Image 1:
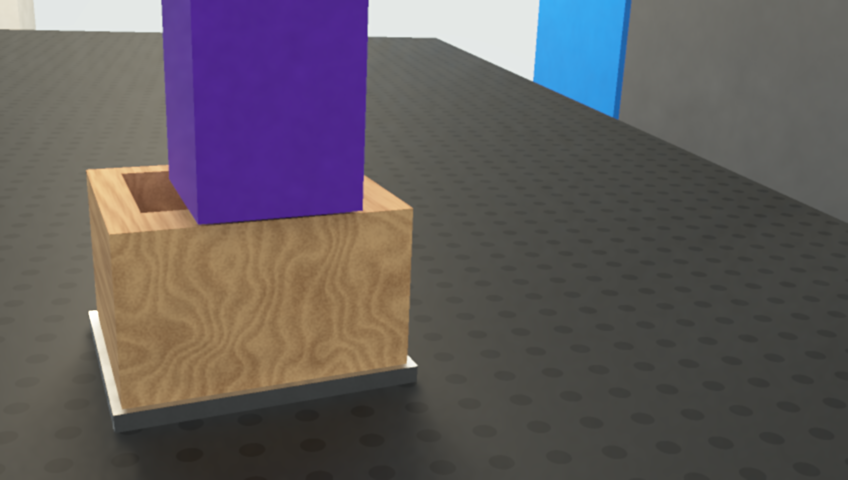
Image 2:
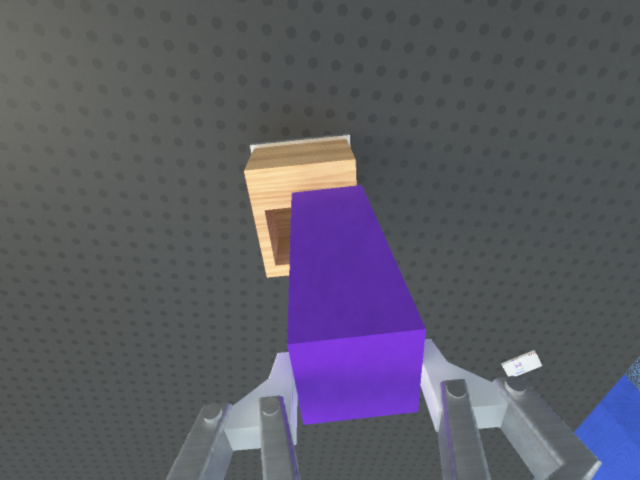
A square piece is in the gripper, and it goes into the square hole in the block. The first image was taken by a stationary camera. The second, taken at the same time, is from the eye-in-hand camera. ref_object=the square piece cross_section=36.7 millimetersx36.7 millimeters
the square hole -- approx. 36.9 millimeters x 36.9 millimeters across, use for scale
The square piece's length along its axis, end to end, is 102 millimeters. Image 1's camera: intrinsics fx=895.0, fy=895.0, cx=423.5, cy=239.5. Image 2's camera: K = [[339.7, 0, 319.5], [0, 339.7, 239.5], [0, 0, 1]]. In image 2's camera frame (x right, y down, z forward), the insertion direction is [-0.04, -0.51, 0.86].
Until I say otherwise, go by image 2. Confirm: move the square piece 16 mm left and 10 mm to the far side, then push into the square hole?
Yes. It's already straight, so go ahead.

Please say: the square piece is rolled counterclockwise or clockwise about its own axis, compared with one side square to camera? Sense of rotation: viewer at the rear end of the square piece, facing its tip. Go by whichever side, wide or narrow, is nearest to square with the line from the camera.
clockwise
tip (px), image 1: (262, 194)
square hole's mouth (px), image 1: (208, 186)
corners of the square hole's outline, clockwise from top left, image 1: (121, 173), (262, 165), (302, 200), (140, 213)
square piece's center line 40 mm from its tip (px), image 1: (260, 19)
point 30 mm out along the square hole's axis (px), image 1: (203, 63)
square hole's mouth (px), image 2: (302, 236)
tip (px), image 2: (329, 219)
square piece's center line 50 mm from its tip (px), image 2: (339, 274)
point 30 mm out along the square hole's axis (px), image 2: (302, 266)
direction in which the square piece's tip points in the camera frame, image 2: [-0.06, -0.51, 0.86]
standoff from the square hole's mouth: 2 mm
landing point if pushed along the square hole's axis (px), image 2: (329, 218)
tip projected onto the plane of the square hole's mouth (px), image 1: (262, 200)
